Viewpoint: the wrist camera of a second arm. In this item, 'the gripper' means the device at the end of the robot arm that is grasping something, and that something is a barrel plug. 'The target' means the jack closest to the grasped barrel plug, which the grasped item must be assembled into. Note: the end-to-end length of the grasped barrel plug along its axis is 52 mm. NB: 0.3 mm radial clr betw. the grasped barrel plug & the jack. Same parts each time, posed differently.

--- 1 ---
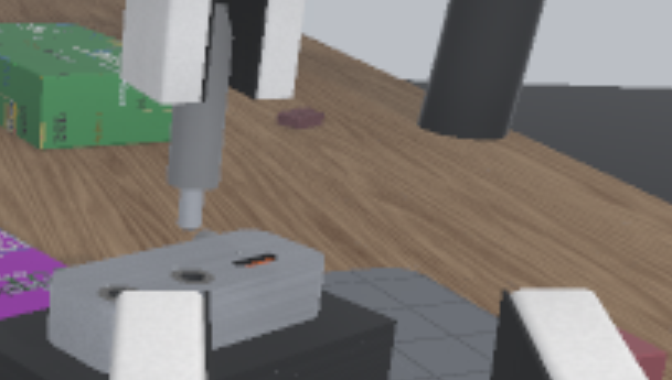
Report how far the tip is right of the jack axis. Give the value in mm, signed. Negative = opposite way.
-2
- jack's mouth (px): [192, 276]
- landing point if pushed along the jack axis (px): [184, 275]
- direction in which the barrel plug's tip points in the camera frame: [-0.07, 0.96, 0.28]

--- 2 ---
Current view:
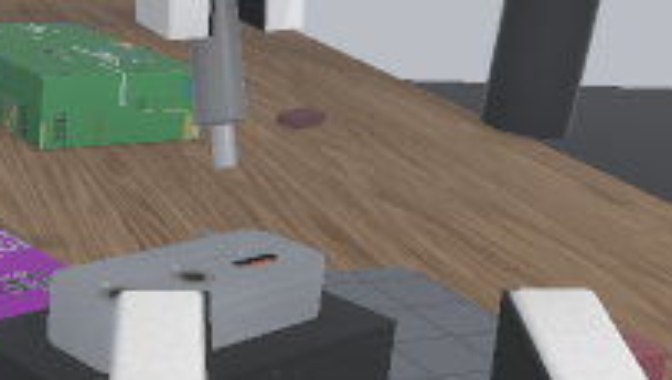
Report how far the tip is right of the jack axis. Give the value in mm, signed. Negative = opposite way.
5
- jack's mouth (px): [192, 276]
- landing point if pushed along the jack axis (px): [215, 274]
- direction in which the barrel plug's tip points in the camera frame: [0.09, 1.00, -0.03]

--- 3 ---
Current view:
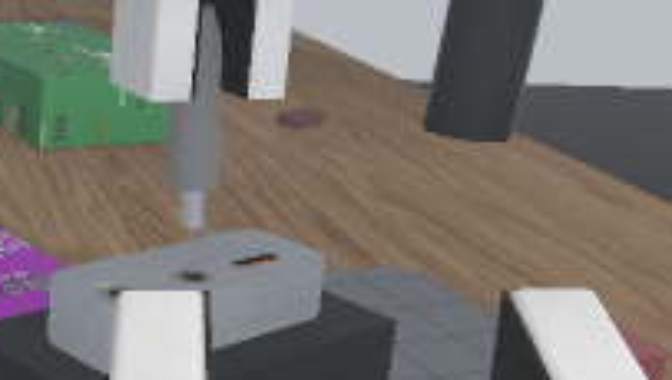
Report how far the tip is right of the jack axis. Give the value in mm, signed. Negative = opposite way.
-1
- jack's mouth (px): [192, 276]
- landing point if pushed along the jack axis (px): [188, 273]
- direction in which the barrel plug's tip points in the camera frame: [0.00, 0.95, 0.31]

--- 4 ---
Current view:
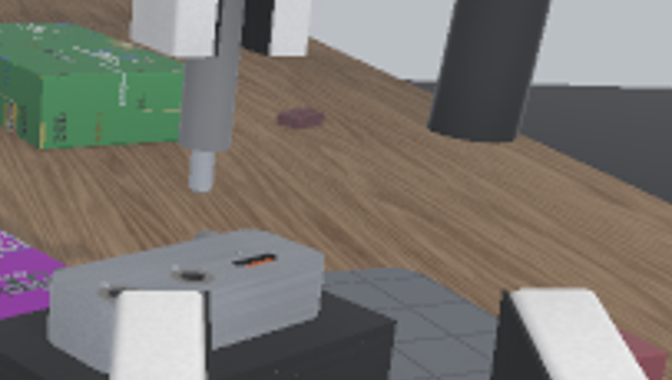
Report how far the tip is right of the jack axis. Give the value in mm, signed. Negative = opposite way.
0
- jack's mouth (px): [192, 276]
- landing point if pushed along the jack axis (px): [192, 276]
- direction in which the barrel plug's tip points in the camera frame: [-0.07, 0.96, 0.27]
